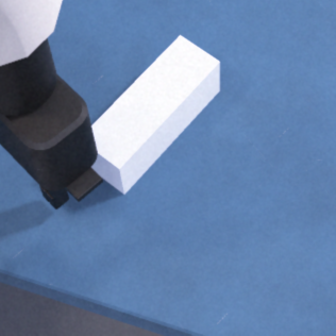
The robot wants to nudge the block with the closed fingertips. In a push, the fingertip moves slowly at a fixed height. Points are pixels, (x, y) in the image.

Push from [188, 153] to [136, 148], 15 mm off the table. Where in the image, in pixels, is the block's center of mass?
[152, 113]

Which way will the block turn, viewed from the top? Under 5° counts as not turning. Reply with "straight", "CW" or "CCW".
CW
